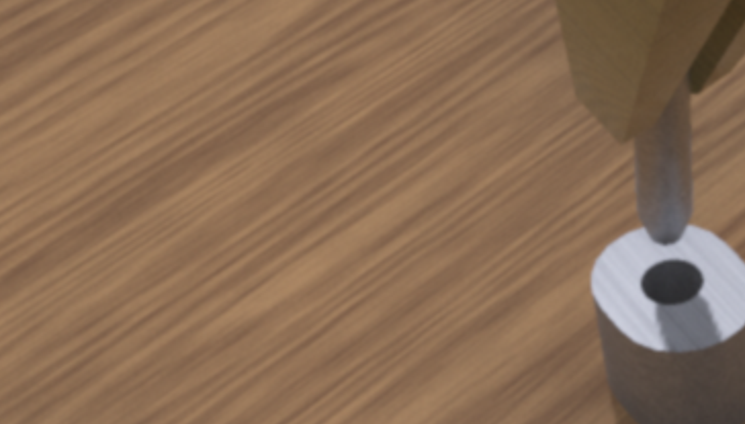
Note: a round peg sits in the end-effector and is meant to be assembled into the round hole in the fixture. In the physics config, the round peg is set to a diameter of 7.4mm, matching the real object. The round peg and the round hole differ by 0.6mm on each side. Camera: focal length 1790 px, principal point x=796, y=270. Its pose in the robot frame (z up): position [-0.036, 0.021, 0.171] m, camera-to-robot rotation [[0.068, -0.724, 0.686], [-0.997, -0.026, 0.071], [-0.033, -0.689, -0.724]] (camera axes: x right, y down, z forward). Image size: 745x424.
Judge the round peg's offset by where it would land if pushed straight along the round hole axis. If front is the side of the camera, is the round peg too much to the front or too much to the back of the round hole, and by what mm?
Too much to the back, 2 mm.
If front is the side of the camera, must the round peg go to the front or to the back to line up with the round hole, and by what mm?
To the front, 2 mm.
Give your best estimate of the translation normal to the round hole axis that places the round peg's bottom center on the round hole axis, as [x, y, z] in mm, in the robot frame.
[-1.6, -0.4, 0.0]
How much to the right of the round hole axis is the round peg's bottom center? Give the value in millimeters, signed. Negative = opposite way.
0
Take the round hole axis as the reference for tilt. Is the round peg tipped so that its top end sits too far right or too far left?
right
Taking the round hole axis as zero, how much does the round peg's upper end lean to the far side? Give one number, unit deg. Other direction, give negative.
-5
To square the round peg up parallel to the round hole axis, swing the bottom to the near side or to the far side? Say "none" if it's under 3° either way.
near side
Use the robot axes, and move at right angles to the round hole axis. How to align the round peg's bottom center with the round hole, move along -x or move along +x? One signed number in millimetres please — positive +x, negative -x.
-2
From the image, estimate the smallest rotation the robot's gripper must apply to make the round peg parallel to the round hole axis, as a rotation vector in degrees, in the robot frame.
[-4, 4, 0]
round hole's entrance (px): x=672, y=281
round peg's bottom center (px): x=665, y=231
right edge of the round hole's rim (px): x=703, y=278
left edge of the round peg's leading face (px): x=648, y=233
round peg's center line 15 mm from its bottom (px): x=663, y=156
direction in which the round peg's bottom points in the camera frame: [-0.03, 0.63, 0.78]
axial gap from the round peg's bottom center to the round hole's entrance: 8 mm
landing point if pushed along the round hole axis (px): x=670, y=273
